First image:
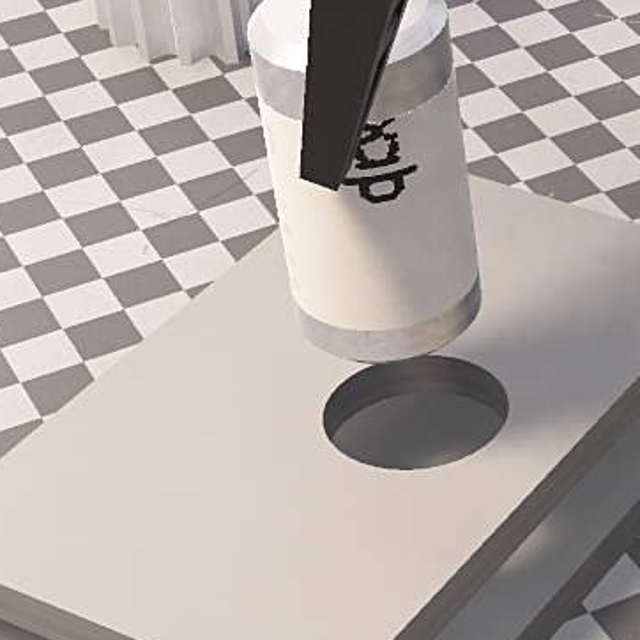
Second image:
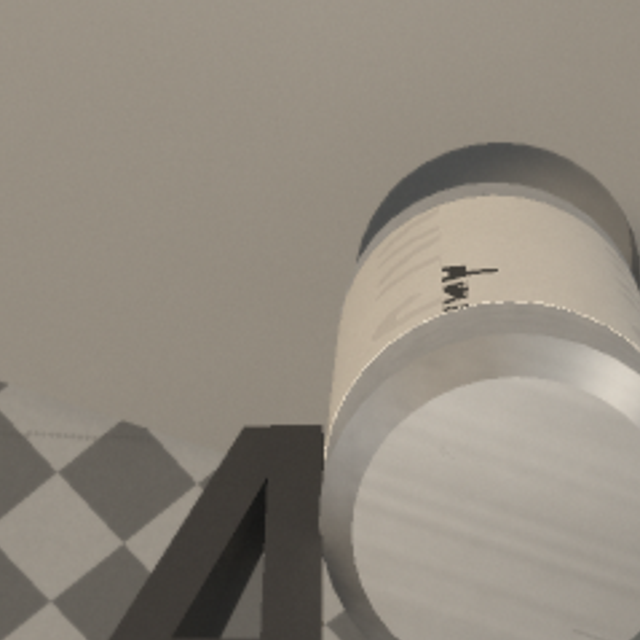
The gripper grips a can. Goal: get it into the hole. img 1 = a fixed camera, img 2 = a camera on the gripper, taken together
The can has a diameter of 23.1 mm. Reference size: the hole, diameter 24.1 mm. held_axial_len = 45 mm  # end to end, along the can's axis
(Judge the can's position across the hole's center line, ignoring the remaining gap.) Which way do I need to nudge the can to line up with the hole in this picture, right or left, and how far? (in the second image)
Right, 1.3 mm
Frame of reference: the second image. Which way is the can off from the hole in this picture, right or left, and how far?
Left, 1.3 mm
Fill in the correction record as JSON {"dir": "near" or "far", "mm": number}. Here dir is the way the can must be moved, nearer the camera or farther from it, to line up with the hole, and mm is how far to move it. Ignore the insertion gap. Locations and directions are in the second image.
{"dir": "far", "mm": 1.6}
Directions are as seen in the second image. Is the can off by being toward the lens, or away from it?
Toward the lens, 1.6 mm.
